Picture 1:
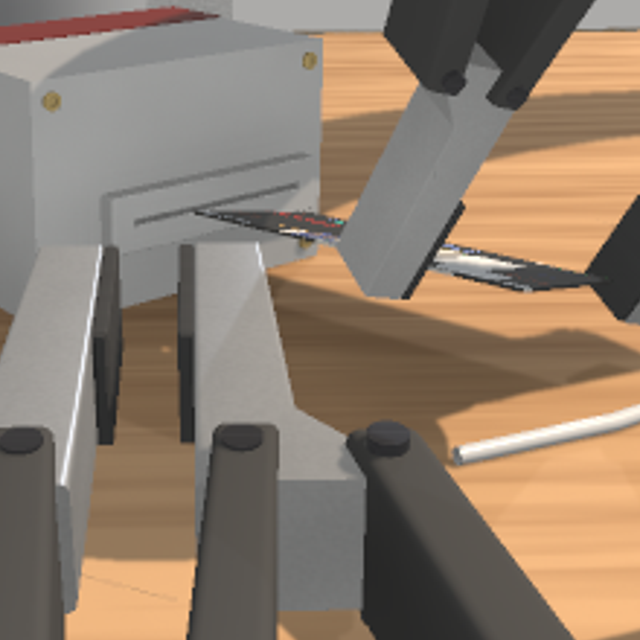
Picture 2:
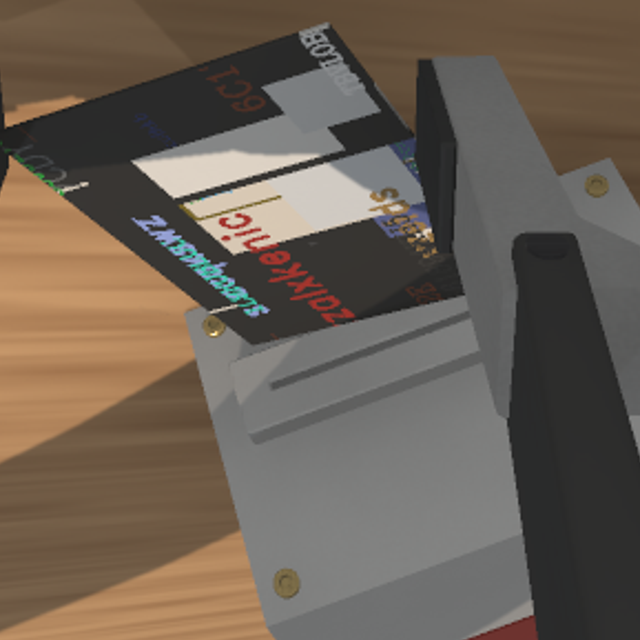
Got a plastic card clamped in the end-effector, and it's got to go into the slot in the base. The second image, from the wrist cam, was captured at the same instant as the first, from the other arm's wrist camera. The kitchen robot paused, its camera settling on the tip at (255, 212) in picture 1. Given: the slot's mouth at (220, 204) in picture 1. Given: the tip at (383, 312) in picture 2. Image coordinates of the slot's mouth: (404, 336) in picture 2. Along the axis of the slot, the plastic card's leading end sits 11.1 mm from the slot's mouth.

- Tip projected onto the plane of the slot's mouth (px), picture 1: (228, 202)
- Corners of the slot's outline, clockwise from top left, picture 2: (274, 380), (532, 285), (535, 291), (276, 386)
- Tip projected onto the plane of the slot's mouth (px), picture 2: (391, 340)
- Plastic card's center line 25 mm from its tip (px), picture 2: (328, 259)

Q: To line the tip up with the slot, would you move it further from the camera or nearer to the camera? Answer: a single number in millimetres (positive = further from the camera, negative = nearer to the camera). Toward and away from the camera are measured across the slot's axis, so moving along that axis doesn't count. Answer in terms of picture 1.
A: -2

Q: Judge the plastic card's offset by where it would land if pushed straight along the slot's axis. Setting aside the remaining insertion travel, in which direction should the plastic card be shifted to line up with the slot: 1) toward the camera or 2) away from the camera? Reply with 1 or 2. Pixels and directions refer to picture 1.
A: 1
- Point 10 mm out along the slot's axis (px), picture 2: (397, 311)
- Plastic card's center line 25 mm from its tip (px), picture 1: (337, 231)
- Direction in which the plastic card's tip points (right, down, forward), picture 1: [-0.78, -0.17, 0.61]

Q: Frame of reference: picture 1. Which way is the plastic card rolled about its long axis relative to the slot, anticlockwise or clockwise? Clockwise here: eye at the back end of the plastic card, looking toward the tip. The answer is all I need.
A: Clockwise

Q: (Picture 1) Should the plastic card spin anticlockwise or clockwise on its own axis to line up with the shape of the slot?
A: Anticlockwise

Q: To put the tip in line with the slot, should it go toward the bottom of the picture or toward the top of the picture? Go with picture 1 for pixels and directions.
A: Down

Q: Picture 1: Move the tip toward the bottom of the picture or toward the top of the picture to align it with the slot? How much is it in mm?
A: 1 mm down

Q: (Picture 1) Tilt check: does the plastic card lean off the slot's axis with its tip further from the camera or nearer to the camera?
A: Nearer

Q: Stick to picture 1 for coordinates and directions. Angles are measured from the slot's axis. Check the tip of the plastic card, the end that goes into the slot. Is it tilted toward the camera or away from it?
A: Toward the camera

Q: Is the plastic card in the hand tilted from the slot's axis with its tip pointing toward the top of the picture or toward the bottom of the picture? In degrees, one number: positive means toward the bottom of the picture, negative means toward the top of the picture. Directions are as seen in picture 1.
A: 6
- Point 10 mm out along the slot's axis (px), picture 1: (244, 213)

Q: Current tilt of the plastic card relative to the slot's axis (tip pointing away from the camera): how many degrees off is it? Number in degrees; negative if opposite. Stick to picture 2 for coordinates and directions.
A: 1

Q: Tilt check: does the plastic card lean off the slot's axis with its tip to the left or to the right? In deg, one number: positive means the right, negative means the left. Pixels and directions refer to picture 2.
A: 14

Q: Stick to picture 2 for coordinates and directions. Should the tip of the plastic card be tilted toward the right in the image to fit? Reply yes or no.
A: no
